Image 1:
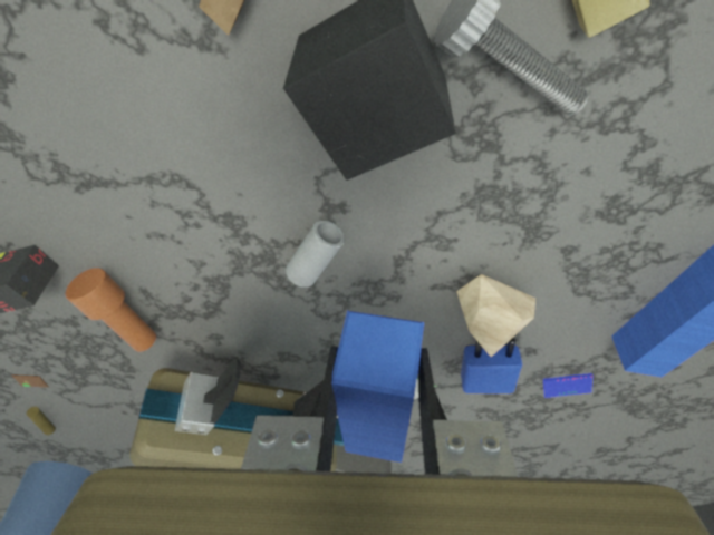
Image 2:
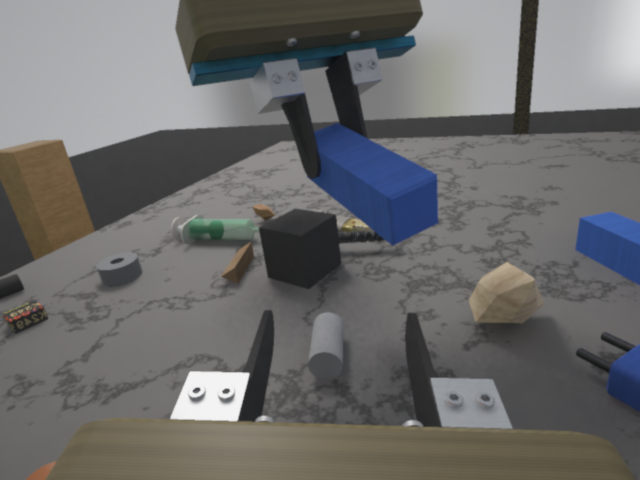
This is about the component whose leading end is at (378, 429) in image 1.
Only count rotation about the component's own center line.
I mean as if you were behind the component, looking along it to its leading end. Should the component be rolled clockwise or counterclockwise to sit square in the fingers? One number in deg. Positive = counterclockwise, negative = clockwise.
+9
